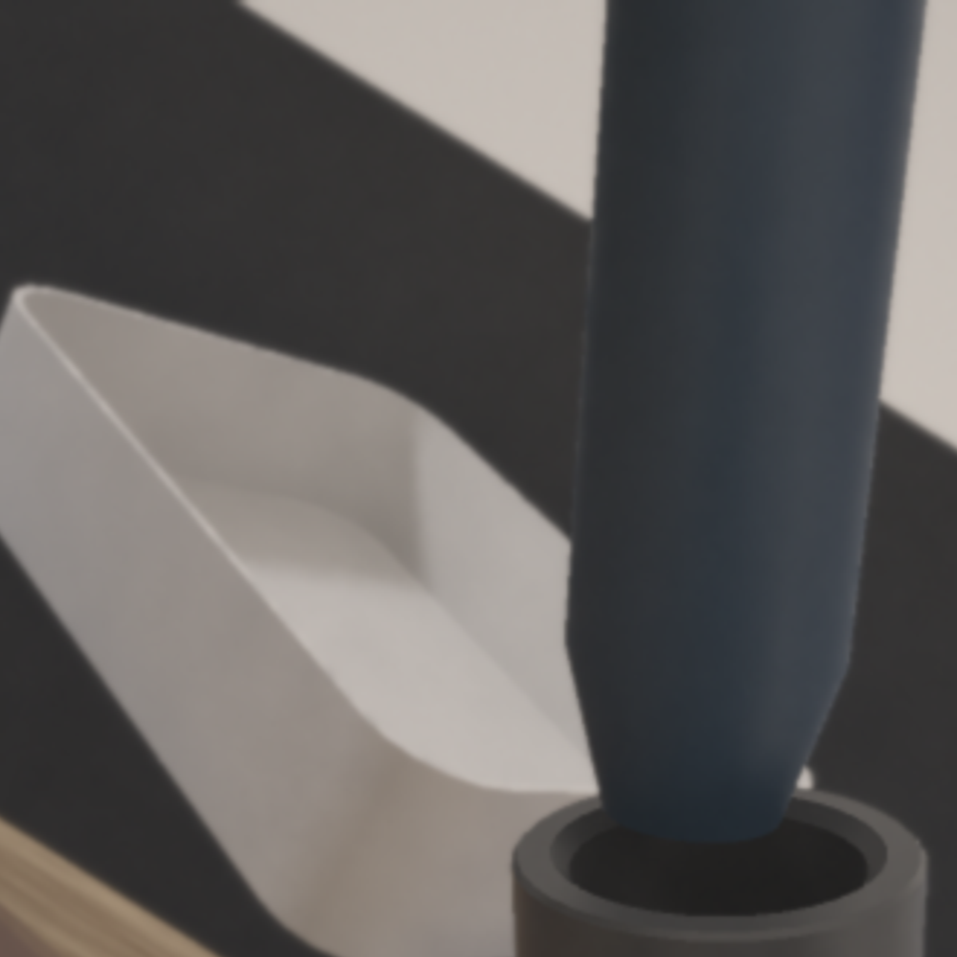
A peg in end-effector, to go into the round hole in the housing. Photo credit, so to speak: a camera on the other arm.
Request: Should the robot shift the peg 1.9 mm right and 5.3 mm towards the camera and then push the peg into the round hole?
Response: Not yet. Swing the peg's rear end 5° left, pivoting on its tip. Then make that move, and push it straight in.
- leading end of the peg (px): (691, 809)
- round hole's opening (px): (718, 846)
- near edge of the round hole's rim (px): (719, 908)
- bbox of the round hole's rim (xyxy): [568, 795, 868, 907]
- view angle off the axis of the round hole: 68°
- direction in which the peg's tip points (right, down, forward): [-0.09, 0.96, 0.27]
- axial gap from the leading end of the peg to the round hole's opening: 0.7 mm
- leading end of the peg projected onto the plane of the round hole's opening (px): (691, 818)
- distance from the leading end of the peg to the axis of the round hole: 5.6 mm
